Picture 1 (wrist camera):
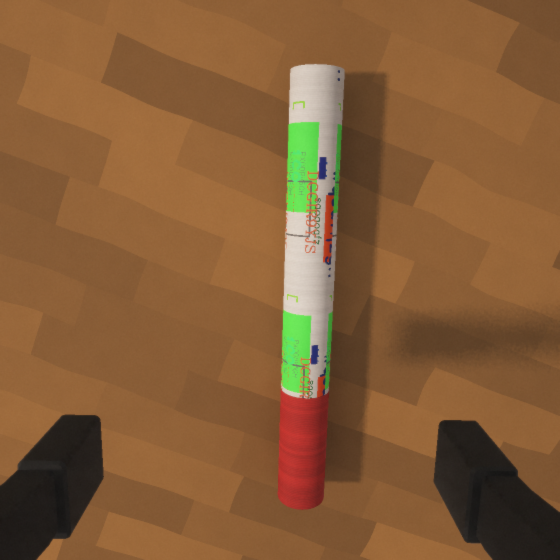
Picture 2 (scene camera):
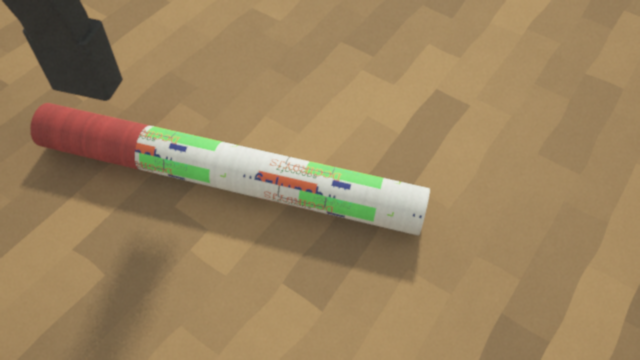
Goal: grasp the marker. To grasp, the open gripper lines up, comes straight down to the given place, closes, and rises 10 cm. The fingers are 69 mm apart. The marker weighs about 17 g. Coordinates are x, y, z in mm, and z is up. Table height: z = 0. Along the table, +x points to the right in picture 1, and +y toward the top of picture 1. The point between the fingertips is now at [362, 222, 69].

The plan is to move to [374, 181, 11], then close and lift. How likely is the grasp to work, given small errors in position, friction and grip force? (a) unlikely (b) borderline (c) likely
b

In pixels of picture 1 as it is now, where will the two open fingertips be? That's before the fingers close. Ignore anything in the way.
[205, 464] and [407, 467]

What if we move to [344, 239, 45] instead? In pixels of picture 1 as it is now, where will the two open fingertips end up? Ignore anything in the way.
[56, 333] and [334, 337]

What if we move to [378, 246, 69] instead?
[173, 336] and [520, 342]
